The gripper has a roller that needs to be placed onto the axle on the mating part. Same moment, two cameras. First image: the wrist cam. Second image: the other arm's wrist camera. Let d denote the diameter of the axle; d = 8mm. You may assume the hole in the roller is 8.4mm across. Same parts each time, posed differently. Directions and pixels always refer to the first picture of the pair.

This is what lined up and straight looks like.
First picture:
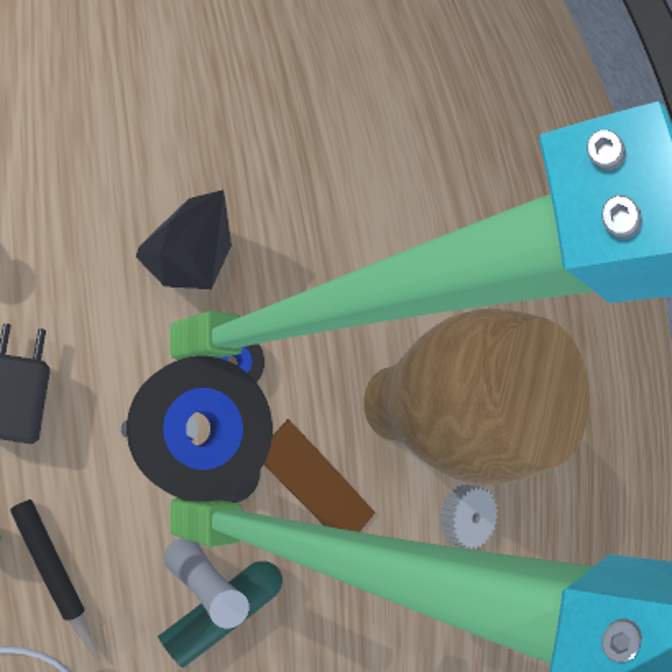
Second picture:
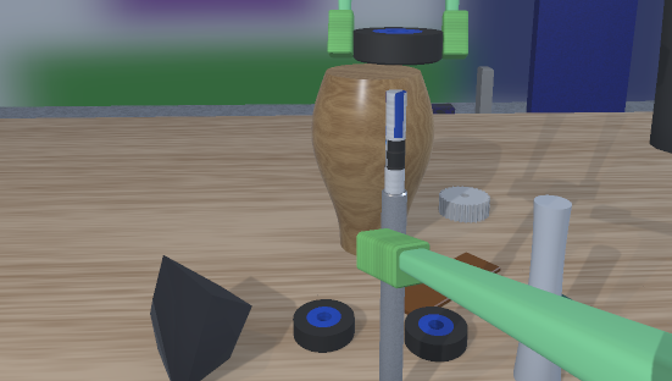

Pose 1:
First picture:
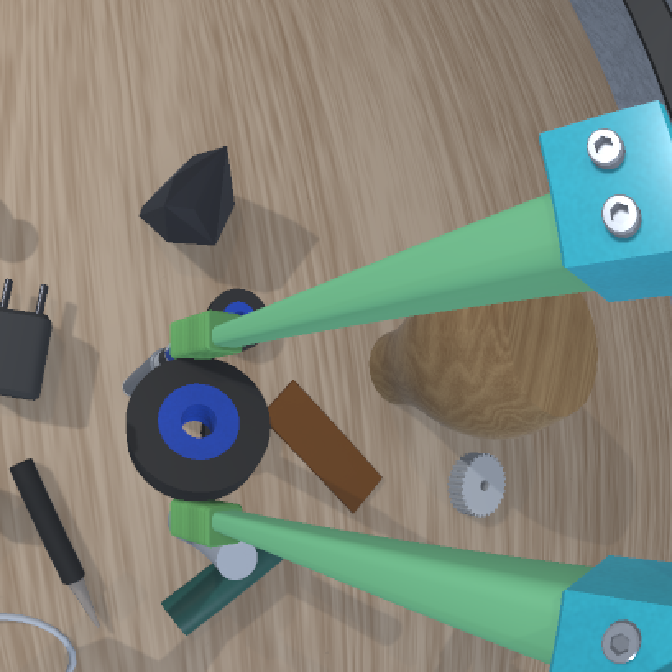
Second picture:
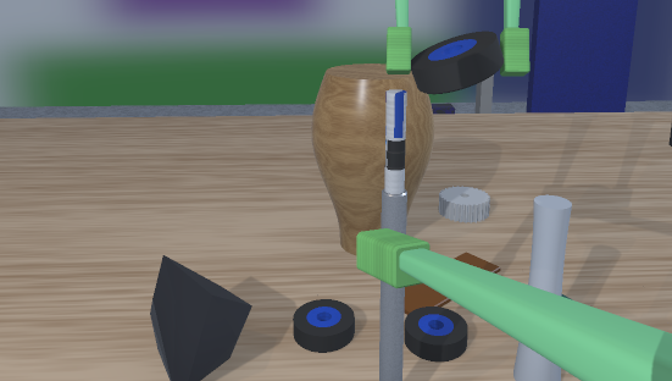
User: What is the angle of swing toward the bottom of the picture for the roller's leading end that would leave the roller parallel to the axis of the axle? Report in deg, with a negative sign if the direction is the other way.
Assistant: -21

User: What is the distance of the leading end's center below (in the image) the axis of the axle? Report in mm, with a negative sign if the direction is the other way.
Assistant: 24

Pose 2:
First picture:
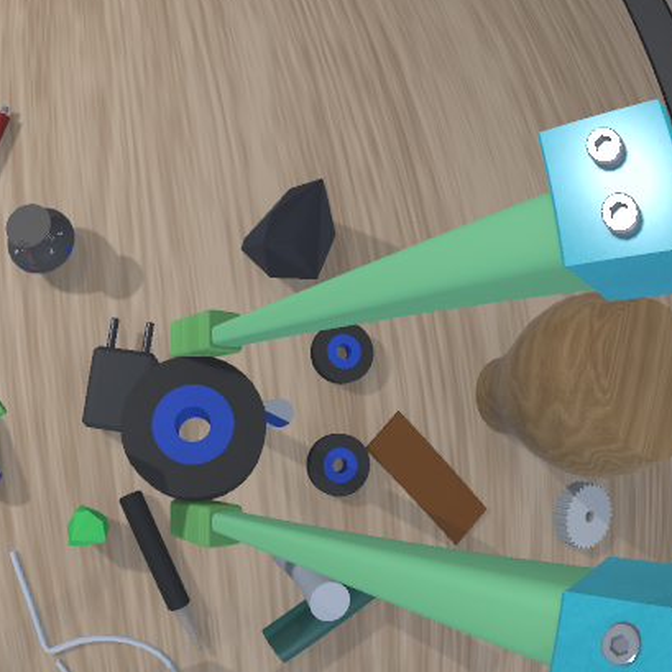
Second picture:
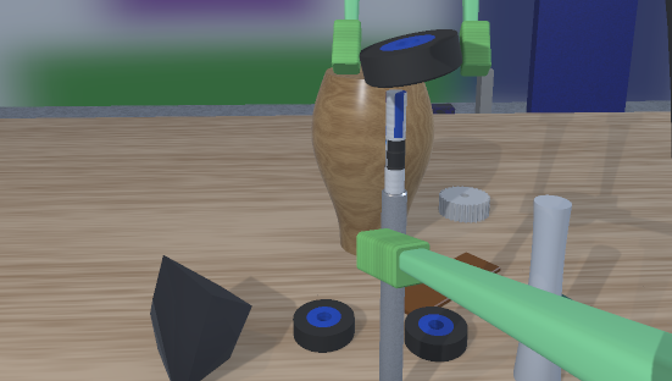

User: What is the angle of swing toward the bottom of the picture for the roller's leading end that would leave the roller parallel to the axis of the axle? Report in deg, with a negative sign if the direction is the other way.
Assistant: -13

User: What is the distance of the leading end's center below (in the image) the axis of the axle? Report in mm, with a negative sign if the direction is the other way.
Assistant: 6

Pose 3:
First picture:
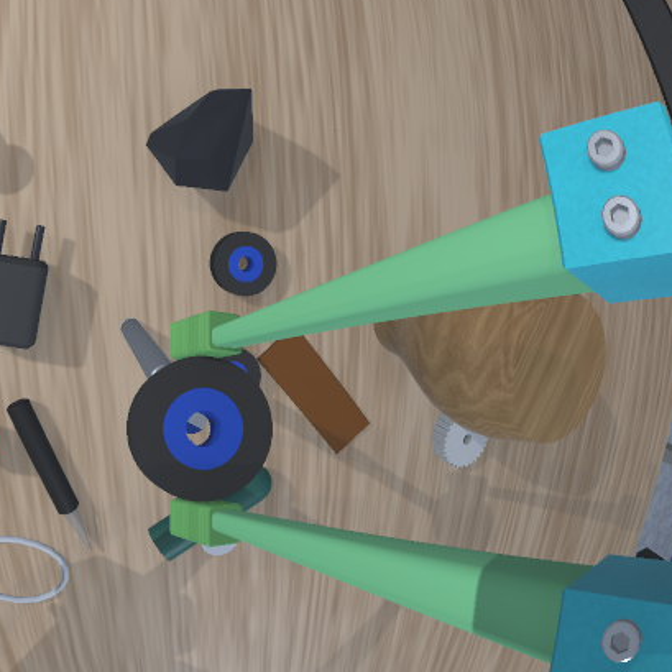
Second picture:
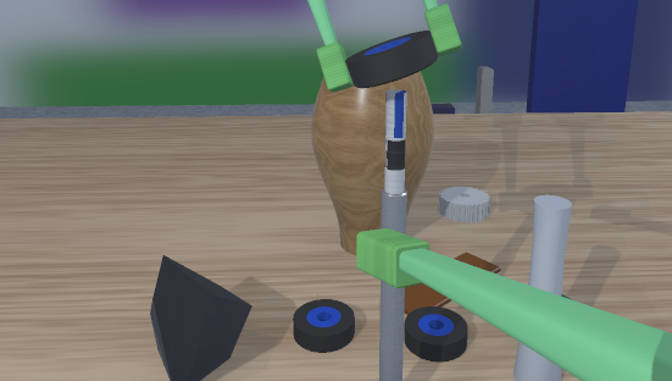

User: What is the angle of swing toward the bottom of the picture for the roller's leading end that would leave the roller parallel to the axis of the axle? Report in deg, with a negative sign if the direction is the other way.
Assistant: -20

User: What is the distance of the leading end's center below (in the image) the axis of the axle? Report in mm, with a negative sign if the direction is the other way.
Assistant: 0

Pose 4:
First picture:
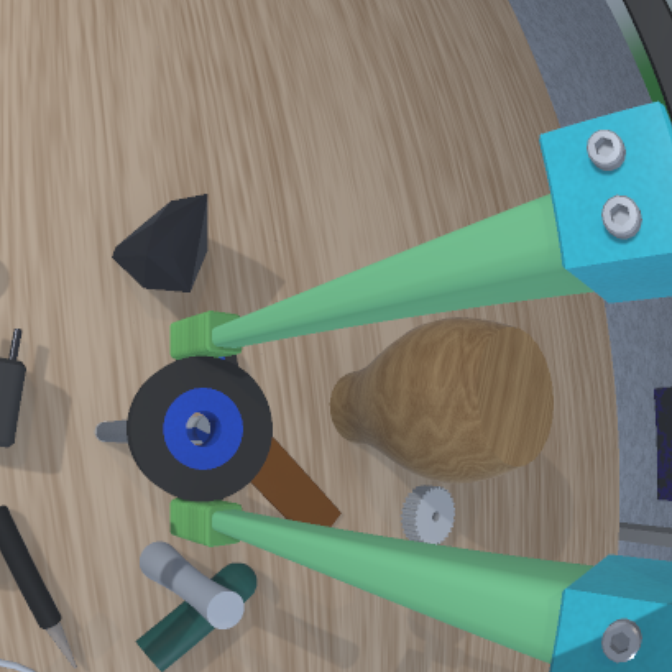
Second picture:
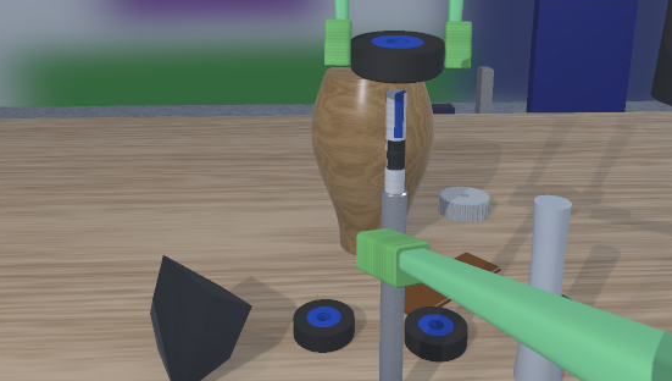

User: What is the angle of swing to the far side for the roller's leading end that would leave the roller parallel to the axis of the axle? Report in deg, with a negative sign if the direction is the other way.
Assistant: -8

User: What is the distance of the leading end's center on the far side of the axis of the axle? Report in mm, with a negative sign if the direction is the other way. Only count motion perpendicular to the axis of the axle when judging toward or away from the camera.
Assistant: -8

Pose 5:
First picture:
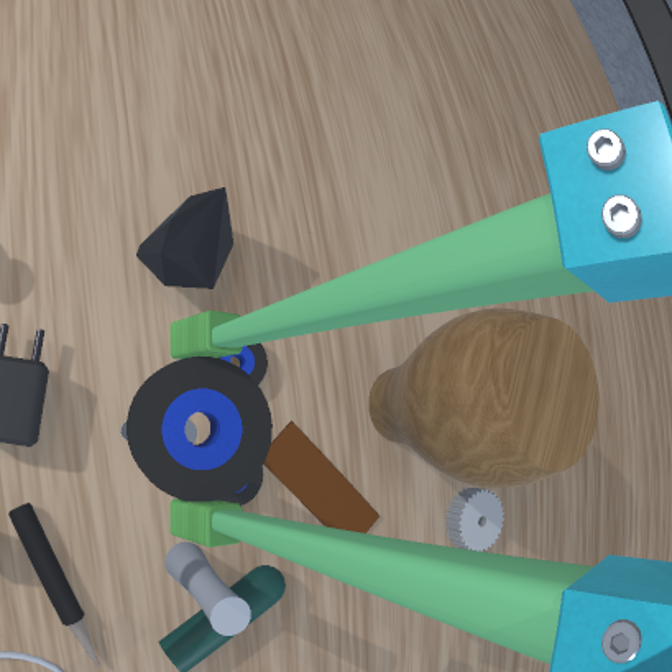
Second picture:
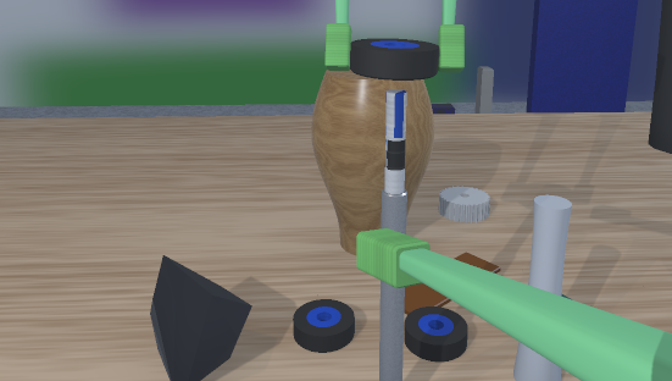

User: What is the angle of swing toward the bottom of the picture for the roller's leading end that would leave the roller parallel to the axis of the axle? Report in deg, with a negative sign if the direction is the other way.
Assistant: 2

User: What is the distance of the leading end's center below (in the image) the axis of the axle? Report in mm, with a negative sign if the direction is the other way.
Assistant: -1
